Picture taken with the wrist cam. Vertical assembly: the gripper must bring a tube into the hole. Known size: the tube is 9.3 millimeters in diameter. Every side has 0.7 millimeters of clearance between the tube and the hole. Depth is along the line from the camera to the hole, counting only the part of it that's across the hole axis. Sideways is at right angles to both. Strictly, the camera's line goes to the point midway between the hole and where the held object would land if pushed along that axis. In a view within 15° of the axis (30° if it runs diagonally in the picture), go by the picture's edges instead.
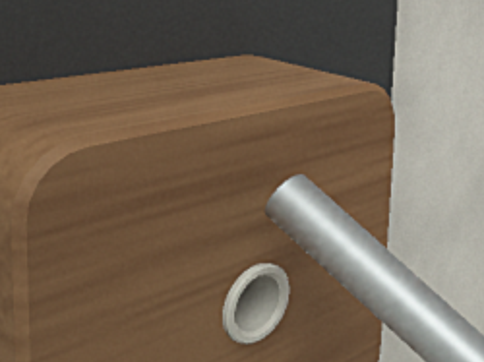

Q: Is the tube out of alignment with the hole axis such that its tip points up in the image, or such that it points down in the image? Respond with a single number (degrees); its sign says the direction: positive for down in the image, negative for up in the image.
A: -20
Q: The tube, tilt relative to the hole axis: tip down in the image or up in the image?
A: Up
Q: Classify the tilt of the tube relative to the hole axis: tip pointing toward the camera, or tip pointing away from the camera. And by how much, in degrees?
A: Toward, 20°
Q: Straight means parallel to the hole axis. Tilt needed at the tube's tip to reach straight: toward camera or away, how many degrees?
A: Away, 20°
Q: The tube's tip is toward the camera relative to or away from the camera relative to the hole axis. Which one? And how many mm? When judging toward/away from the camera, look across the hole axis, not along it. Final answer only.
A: Toward, 12.5 mm
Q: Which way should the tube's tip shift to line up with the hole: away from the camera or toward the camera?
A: Away
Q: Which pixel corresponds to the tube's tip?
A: (285, 195)
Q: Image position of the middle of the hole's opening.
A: (260, 304)
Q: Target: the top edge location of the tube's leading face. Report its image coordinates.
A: (304, 175)
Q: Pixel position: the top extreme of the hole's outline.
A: (272, 277)
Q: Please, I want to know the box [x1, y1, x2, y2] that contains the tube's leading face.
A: [264, 174, 305, 215]
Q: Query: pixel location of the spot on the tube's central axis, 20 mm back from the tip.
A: (367, 269)
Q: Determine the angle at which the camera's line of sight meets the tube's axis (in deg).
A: 68°
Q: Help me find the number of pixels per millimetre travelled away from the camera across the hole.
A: 3.6
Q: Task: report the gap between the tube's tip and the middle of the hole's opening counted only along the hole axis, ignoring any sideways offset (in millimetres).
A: 5.8 mm
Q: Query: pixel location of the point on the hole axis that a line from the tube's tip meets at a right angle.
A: (283, 314)
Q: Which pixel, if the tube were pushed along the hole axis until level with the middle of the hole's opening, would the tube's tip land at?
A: (261, 187)
